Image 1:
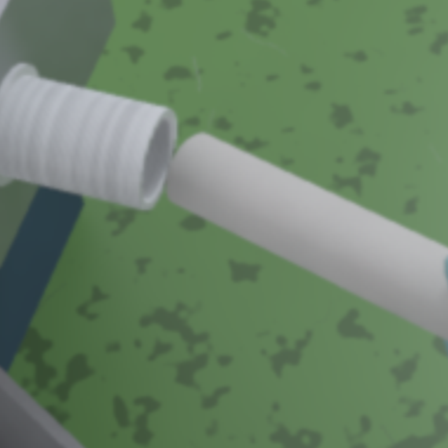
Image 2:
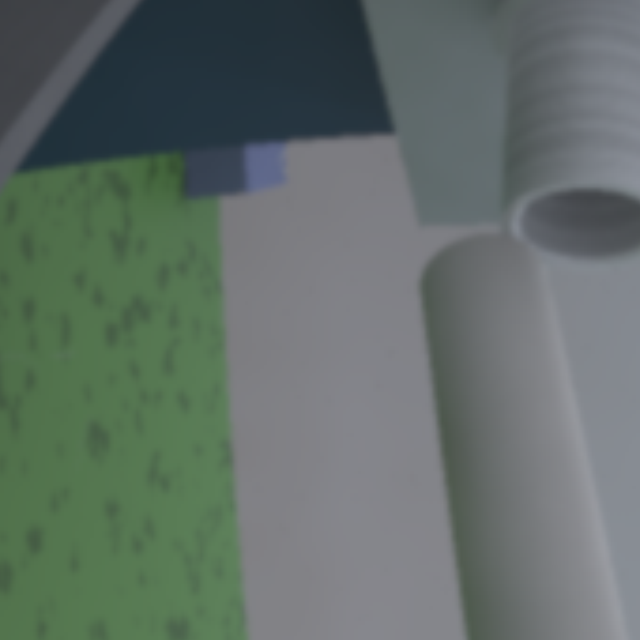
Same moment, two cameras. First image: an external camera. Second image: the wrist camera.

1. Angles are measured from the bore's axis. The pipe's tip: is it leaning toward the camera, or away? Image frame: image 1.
away
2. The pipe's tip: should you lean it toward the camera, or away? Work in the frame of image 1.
toward
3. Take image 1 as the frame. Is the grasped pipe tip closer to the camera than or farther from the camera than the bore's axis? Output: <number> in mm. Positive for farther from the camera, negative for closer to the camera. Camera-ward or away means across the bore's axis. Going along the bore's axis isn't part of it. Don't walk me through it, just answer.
14
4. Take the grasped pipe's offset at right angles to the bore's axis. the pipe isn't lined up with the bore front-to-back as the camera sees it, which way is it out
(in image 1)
back, away from the camera
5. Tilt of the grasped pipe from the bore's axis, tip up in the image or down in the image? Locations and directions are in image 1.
Up
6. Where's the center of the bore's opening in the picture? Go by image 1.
(158,159)
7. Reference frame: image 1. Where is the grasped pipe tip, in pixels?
(191,169)
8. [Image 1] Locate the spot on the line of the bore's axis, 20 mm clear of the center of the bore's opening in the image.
(262,184)
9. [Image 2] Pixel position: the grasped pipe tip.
(483,281)
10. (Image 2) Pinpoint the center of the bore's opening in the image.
(587,228)
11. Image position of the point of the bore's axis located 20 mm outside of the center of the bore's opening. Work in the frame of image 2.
(586,391)
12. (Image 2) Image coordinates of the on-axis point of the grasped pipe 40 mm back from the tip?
(532,560)
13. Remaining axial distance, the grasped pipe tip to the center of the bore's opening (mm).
3 mm
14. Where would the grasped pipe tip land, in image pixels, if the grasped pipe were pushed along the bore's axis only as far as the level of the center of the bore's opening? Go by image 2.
(484,261)
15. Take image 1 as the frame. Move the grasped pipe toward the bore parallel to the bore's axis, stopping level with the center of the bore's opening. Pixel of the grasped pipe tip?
(177,165)
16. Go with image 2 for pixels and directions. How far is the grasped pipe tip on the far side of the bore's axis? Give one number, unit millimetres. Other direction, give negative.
8
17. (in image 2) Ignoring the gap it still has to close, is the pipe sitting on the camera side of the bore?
No
